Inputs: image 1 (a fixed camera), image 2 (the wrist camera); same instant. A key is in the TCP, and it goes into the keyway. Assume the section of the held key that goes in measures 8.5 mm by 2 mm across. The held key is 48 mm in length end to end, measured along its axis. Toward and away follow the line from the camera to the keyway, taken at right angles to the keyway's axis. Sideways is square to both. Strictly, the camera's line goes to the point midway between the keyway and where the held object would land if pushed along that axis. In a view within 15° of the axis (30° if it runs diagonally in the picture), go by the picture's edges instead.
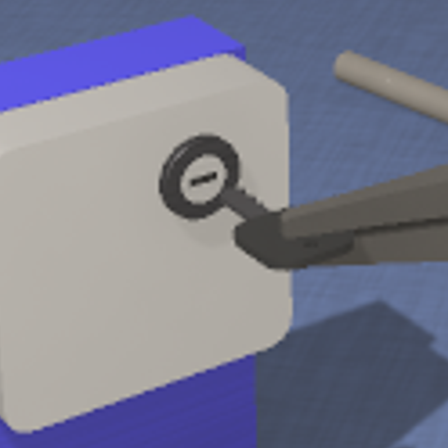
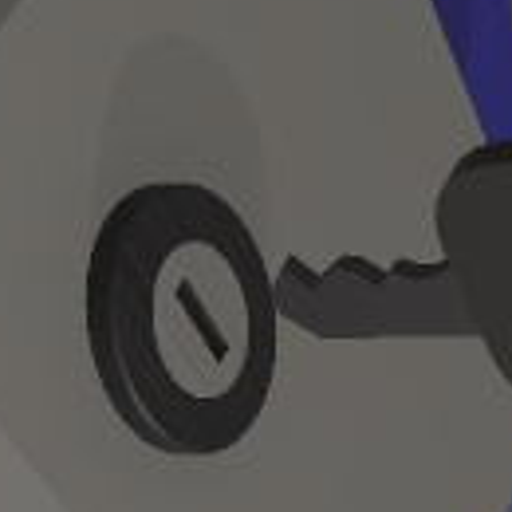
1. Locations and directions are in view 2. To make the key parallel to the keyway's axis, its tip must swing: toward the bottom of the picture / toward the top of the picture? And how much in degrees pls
0 degrees
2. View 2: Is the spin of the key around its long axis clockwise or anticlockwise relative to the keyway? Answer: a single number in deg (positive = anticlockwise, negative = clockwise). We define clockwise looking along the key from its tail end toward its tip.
0
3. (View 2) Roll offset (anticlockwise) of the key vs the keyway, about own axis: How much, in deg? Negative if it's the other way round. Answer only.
0
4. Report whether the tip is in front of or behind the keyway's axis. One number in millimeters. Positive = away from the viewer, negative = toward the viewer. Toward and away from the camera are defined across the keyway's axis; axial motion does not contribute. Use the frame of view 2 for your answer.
-0.9
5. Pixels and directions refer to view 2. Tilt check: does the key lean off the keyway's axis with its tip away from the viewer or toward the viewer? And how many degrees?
0 degrees
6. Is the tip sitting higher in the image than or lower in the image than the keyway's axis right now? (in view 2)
Higher
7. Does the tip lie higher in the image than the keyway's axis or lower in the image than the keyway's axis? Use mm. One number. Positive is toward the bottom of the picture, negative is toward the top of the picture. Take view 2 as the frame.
-2.1
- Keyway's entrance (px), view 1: (203, 179)
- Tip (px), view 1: (227, 191)
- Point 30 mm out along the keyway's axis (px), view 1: (260, 218)
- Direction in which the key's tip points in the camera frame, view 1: [-0.61, -0.32, 0.73]
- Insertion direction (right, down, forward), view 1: [-0.61, -0.32, 0.73]
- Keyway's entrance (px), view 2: (202, 321)
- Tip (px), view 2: (278, 296)
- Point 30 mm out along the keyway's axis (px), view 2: (479, 315)
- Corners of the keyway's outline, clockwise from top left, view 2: (184, 274), (229, 347), (218, 365), (173, 293)
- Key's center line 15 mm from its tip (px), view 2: (419, 292)
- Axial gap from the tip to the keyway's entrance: 9.5 mm
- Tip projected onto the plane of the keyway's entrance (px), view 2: (194, 298)
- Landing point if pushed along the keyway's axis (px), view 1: (210, 179)
